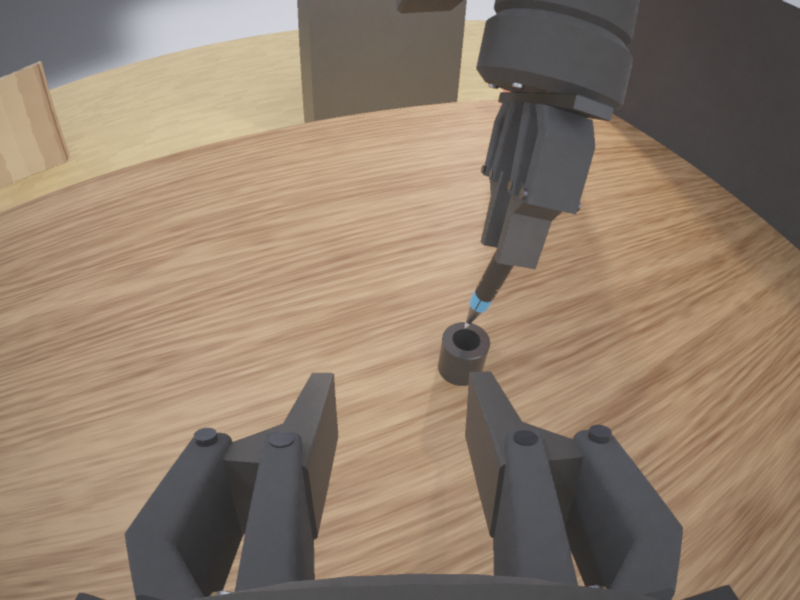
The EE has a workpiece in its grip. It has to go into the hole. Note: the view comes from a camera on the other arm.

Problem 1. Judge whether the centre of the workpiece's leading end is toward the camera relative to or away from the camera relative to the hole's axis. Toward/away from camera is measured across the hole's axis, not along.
away

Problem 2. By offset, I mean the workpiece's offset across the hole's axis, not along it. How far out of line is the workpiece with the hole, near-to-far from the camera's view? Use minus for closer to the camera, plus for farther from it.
+6.8 mm

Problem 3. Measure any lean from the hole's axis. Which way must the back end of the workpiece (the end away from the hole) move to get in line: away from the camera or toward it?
Away from the camera

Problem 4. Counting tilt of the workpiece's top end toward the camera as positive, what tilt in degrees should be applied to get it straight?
-9°

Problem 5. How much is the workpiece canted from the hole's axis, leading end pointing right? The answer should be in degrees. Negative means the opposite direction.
-10

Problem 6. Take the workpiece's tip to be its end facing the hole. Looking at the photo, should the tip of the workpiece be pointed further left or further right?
It should be pointed further right.
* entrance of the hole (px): (466, 339)
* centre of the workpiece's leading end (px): (465, 327)
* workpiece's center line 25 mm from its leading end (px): (477, 306)
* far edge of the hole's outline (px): (468, 329)
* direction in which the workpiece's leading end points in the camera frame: [-0.17, 0.54, 0.82]
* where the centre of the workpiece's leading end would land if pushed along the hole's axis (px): (464, 330)
